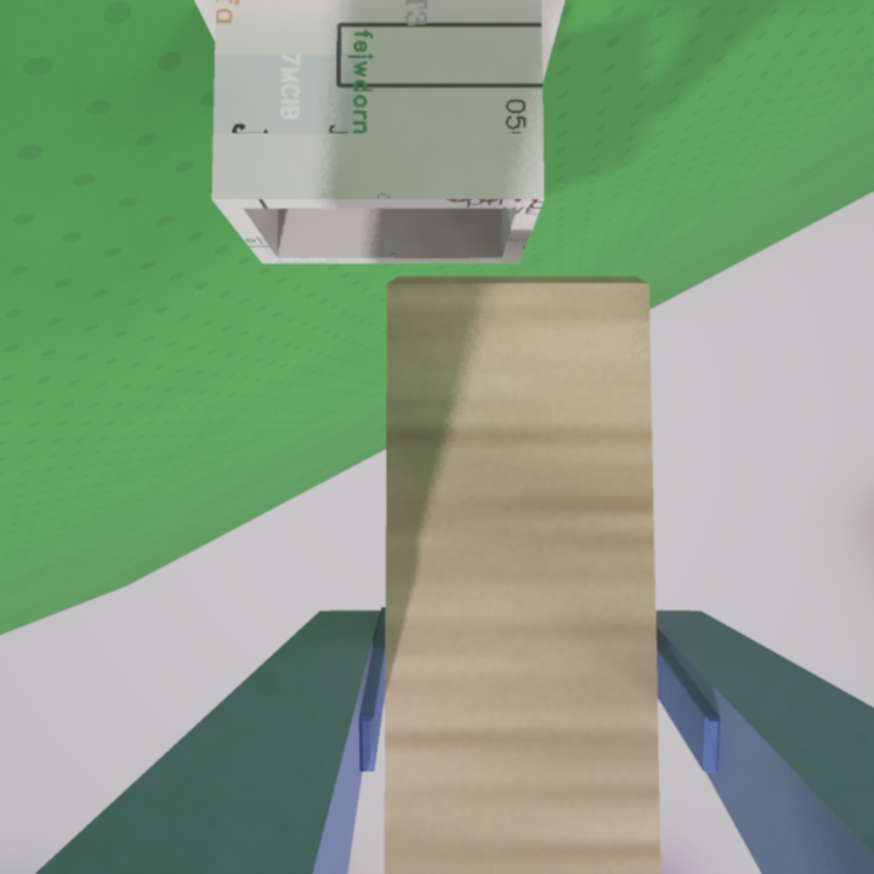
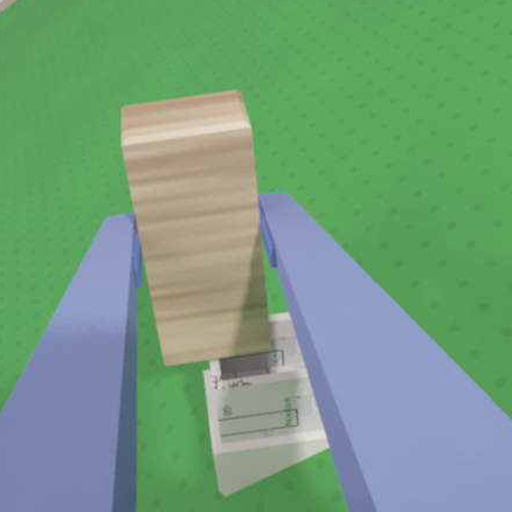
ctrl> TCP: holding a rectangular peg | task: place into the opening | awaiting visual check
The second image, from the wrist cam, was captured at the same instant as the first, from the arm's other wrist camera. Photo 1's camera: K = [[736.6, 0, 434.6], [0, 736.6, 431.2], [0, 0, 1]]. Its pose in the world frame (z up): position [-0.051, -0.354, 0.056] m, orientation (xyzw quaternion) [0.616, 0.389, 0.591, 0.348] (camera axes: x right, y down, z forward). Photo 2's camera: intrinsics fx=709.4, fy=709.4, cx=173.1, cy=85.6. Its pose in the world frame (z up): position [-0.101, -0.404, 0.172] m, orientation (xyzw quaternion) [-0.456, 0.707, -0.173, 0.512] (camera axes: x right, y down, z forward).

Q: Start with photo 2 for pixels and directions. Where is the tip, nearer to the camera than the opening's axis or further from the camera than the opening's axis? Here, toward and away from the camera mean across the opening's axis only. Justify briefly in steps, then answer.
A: Photo 2: tip at (215, 337), opening at (270, 346)
Photo 1: tip at (510, 292), opening at (385, 235)
Let g be the gap along the axis, d the offset away from photo 2's camera, and s the offset to the right in photo 2
s ≈ -14.4 mm
In photo 2 it looks 3.1 mm out along the axis: 0.66 g + 0.75 d + 0.04 s = 3.1
In photo 1 it looks 6.0 mm out along the axis: 0.95 g + 0.32 d = 6.0
Solving: g = 6.6 mm, d = -0.9 mm
So: nearer
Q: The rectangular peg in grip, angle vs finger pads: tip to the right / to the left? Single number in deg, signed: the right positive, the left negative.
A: 0
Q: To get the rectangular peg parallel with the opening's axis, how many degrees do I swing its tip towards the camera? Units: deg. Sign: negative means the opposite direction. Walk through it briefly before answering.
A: Tip at (215, 337)
50 mm back along its center line: (193, 183)
If it were straight, that would be at (193, 183)
The difference has a component of 0.0 px further from the camera
At about 2.59 px/mm, that's 0.0 / 2.59 = 0.0 mm
Its tail end leans asin(0.0 / 50) = 0° that way
So: 0
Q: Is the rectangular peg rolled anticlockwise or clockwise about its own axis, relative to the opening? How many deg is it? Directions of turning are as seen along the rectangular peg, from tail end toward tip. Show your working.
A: Across its tip, its midline runs from (167, 343) to (262, 330)
Matched to the opening, that would run from (167, 343) to (262, 330)
So it's rolled about 0°
So: 0°
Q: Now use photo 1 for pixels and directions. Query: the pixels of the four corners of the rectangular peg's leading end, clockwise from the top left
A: (397, 276), (635, 276), (606, 306), (403, 306)
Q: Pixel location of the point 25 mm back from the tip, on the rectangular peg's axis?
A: (511, 510)
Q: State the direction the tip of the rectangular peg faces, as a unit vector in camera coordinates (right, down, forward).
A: [0.00, -1.00, 0.07]
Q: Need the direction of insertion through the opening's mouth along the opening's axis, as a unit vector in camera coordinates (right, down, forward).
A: [0.00, -1.00, 0.07]
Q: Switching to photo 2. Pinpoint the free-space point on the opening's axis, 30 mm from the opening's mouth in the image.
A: (263, 262)
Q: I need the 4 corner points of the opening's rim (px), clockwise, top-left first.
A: (214, 329), (316, 315), (332, 365), (221, 380)
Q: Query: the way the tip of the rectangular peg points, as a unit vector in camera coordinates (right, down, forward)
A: [0.13, 0.87, 0.47]
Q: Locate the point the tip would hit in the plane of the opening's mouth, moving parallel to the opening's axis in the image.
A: (217, 355)
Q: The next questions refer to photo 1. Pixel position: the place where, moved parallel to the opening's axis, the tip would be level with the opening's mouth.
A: (509, 234)
